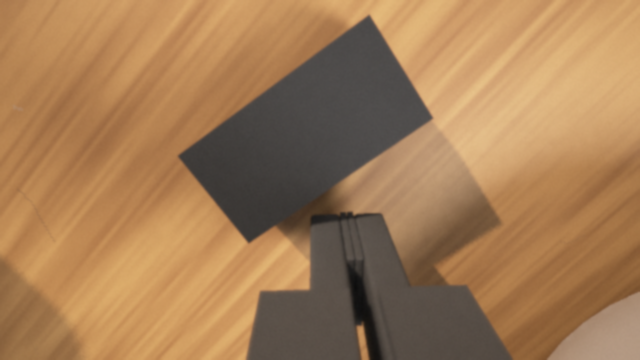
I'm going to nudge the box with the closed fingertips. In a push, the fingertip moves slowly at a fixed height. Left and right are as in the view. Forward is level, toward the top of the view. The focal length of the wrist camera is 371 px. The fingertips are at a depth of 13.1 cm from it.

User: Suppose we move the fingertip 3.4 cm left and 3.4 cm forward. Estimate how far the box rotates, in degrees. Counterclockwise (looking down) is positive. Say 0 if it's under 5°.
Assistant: -47

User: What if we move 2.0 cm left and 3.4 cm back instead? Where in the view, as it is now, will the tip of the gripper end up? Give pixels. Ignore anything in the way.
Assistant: (292, 325)

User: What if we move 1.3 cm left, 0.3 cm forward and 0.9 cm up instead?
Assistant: (309, 243)

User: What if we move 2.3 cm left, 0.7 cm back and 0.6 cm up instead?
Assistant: (280, 266)
